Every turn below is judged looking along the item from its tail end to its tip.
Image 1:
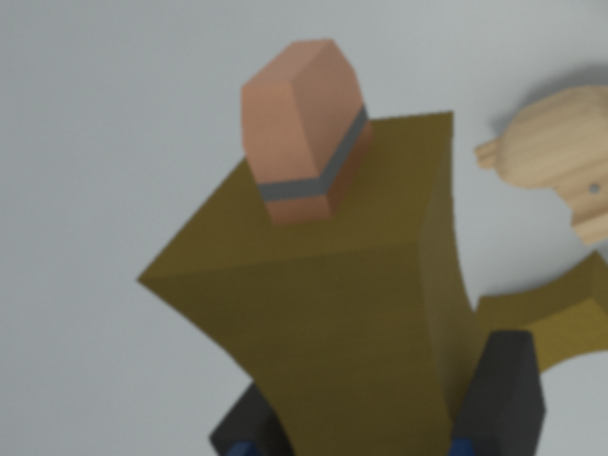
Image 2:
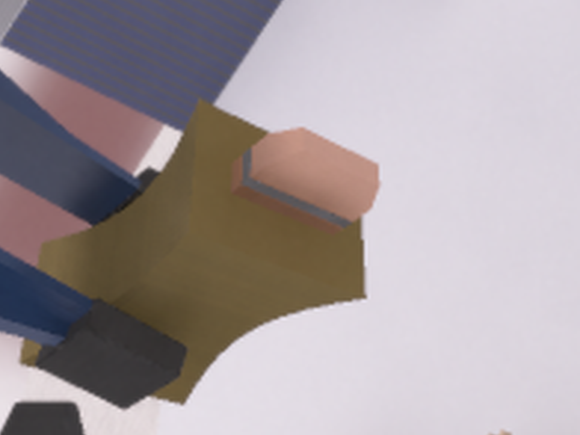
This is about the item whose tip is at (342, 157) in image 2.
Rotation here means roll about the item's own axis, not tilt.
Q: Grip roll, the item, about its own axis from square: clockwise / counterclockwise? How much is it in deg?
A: clockwise, 12 degrees
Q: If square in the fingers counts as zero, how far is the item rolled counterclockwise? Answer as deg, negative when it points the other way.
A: -12
